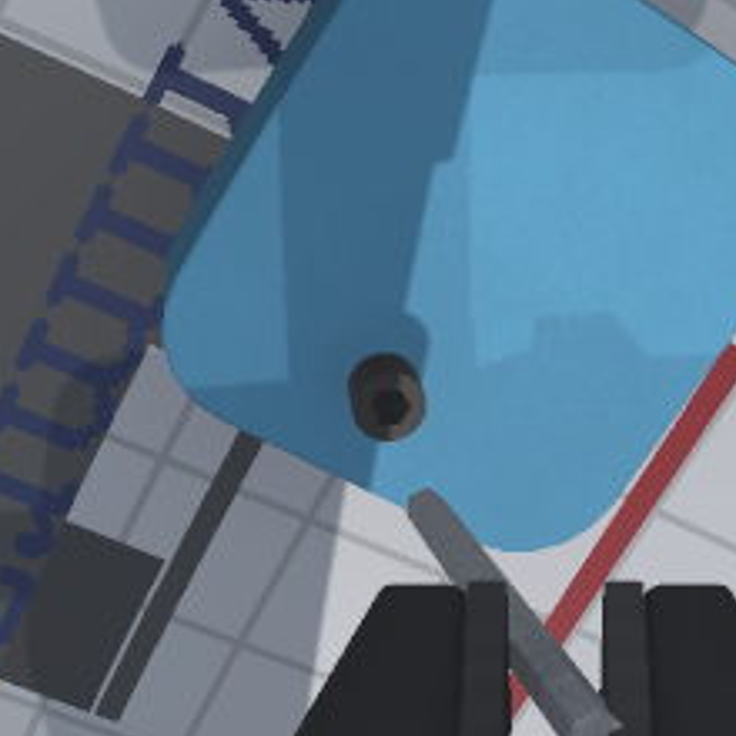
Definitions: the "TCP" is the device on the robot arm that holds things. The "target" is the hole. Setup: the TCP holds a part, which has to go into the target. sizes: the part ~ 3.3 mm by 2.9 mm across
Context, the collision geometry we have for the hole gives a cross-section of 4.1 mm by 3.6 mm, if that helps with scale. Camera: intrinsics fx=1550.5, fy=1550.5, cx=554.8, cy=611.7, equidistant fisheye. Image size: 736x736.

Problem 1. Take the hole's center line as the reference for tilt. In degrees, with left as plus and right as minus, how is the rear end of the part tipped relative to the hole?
-6°
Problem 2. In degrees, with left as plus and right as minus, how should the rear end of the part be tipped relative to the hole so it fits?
+6°
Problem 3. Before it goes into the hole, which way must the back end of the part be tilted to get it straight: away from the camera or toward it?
The back end must be tilted 11° away from the camera.
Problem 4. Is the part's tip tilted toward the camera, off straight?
No.
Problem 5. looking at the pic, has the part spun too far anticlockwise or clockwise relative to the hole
anticlockwise
